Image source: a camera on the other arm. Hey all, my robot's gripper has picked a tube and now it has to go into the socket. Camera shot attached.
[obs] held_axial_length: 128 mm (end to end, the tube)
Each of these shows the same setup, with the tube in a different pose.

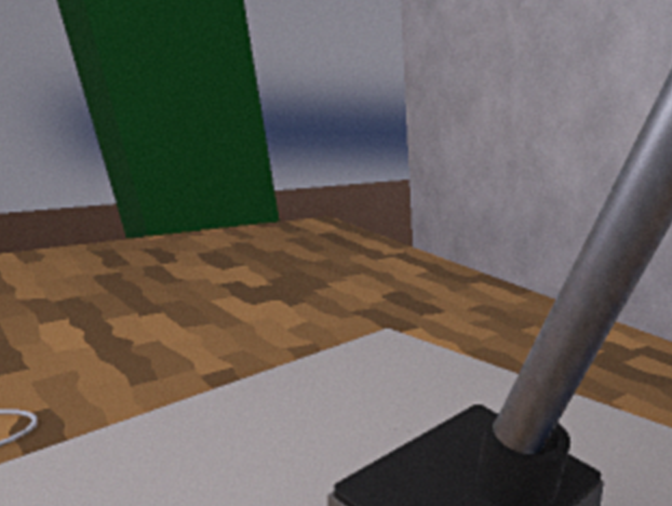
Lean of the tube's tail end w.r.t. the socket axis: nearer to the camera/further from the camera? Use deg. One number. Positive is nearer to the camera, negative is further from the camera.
-4

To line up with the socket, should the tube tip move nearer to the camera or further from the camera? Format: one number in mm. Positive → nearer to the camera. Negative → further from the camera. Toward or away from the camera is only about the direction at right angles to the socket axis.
-6

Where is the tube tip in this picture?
(518, 436)

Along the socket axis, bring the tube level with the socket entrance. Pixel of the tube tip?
(517, 441)

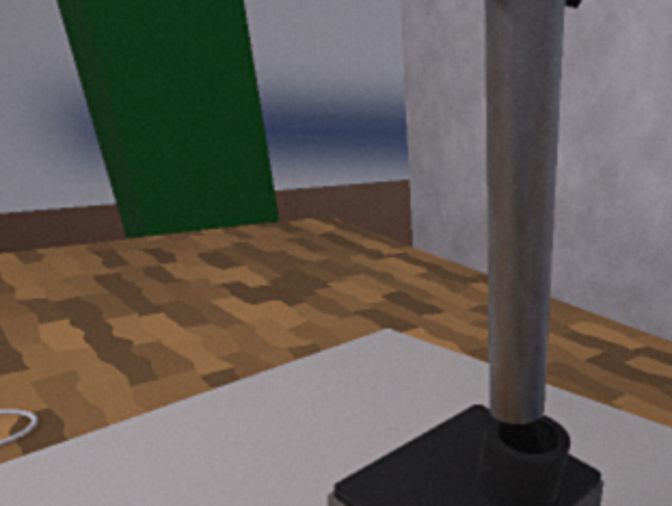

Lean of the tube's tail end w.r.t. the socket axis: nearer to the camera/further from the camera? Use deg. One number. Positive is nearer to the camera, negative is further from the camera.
-1

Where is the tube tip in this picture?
(517, 408)

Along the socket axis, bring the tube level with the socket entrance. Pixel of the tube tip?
(512, 431)

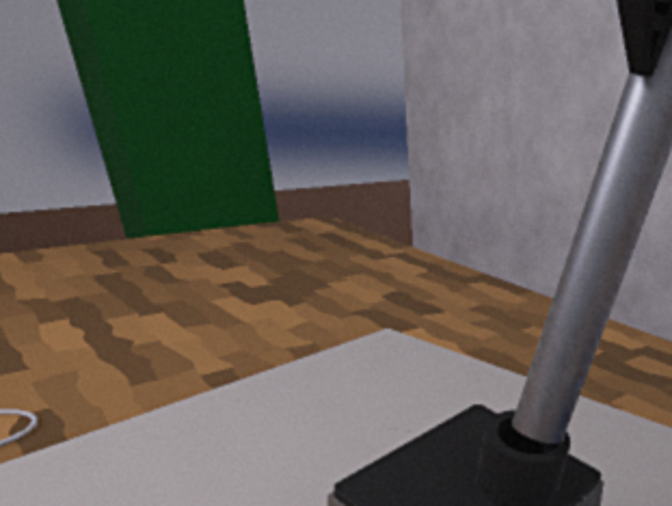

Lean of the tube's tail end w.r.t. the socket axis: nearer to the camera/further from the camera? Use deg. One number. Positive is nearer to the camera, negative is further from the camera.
-15

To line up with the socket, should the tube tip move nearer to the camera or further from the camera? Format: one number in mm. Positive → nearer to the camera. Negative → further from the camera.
-1

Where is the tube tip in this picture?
(537, 430)

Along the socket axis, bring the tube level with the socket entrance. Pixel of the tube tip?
(536, 437)

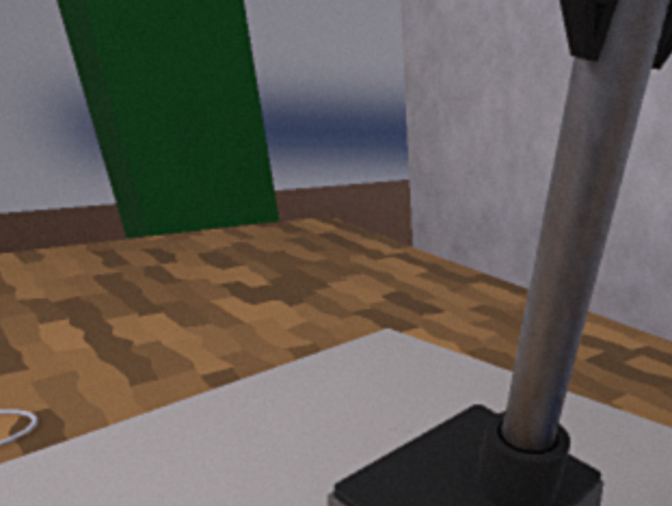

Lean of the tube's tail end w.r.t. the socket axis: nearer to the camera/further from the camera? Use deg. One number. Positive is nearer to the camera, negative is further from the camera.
0

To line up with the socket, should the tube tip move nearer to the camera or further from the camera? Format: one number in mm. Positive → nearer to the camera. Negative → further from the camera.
0

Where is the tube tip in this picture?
(528, 434)

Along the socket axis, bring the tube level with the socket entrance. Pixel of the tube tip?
(528, 434)

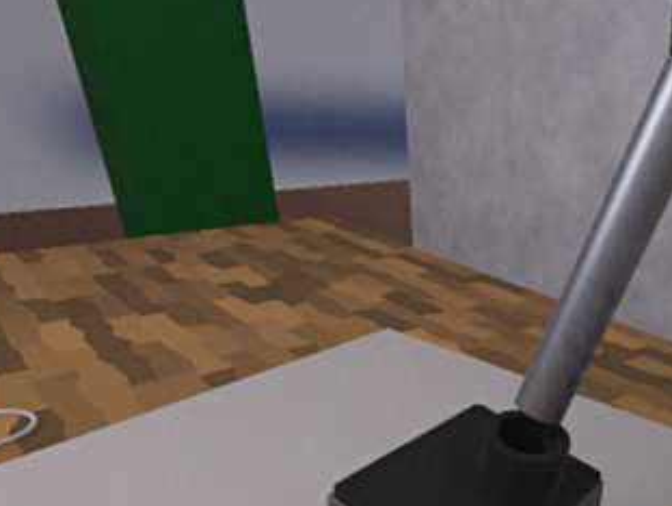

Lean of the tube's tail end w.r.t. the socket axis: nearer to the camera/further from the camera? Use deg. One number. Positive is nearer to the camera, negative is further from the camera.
-15

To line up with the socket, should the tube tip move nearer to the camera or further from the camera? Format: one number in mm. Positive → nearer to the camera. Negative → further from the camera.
9

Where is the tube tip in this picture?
(538, 410)

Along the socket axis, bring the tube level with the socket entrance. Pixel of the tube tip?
(535, 420)

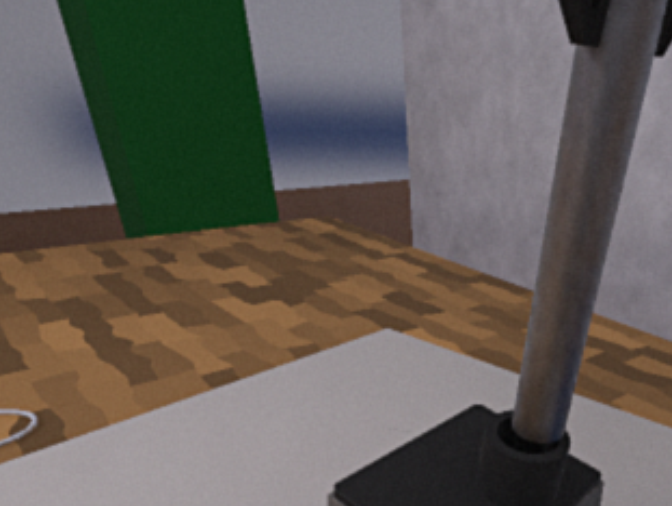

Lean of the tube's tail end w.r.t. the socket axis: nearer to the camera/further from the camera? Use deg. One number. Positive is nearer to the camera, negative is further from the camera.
2

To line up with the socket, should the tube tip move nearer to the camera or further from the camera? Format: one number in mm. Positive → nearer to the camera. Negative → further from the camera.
2

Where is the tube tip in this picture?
(538, 426)

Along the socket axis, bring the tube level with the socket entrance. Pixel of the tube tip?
(536, 432)

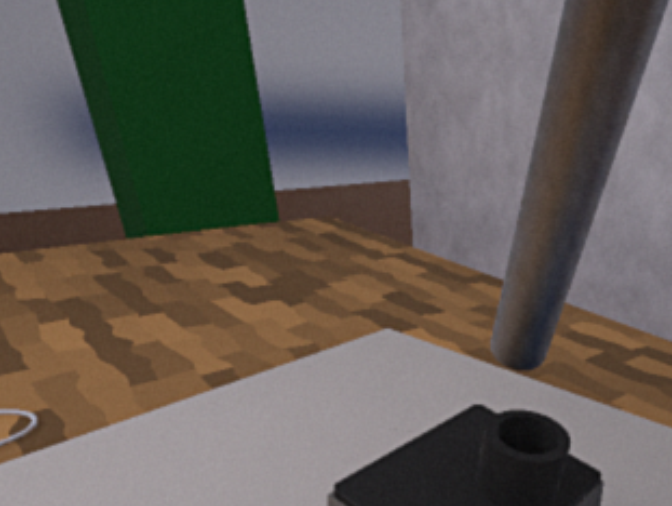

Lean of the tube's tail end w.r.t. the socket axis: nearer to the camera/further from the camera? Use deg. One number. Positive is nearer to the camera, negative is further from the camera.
21

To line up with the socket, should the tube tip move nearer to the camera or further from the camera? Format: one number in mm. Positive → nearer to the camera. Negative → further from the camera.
4

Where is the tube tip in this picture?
(518, 348)

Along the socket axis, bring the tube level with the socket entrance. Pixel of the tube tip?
(504, 422)
